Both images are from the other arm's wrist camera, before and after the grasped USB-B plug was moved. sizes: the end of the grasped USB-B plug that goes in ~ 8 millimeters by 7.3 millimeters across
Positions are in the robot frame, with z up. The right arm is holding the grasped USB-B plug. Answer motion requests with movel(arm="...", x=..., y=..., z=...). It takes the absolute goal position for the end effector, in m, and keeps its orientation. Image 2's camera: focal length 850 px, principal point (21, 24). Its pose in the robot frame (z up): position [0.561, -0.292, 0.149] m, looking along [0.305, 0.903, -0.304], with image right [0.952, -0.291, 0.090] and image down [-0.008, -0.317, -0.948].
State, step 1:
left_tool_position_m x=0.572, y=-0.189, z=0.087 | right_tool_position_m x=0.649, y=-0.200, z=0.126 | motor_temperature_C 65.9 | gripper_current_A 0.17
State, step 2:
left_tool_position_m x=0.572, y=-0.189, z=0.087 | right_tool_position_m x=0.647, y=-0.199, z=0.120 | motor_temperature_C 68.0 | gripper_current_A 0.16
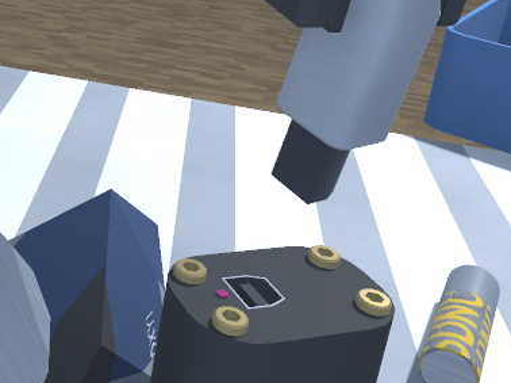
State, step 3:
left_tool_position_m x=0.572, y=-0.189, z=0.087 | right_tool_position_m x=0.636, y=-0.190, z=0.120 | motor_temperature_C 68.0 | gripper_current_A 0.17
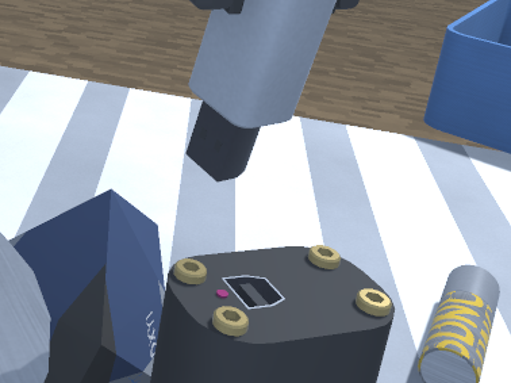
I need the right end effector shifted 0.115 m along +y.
movel(arm="right", x=0.636, y=-0.075, z=0.120)
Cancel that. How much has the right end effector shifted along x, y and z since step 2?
x=-0.011, y=0.009, z=0.000
